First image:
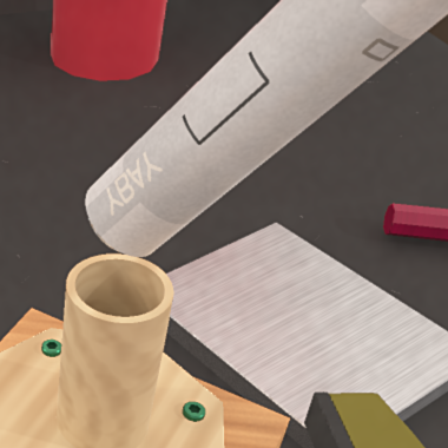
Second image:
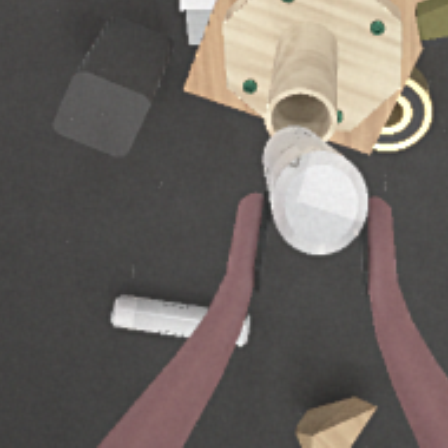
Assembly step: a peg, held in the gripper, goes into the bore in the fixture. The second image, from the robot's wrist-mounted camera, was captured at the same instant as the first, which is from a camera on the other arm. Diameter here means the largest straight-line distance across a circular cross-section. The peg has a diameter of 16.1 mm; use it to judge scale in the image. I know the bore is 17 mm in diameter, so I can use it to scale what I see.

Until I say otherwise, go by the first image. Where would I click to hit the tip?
(115, 224)
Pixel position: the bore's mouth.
(119, 286)
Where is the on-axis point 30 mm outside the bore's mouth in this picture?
(137, 150)
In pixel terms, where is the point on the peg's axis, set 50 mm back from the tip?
(337, 27)
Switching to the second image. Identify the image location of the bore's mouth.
(300, 119)
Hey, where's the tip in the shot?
(293, 157)
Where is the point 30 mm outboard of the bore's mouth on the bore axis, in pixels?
(294, 194)
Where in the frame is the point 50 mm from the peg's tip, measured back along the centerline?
(308, 181)
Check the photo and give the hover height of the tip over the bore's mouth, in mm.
13.3 mm
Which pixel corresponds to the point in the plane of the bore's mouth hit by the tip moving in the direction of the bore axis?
(296, 126)
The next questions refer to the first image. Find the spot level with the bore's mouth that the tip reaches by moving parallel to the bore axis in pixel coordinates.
(108, 281)
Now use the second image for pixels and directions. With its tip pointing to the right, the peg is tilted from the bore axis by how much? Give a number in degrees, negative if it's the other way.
-4
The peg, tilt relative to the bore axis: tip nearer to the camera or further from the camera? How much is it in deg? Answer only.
Further, 33 degrees
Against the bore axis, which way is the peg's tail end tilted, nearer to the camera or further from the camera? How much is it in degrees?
Nearer, 33 degrees
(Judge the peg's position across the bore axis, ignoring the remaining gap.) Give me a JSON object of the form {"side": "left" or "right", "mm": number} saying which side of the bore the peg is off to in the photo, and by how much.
{"side": "left", "mm": 1.1}
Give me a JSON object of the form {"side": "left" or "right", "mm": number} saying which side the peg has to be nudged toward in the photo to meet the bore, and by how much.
{"side": "right", "mm": 1.1}
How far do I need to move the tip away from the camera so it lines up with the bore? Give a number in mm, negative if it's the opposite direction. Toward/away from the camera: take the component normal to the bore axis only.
-2.3
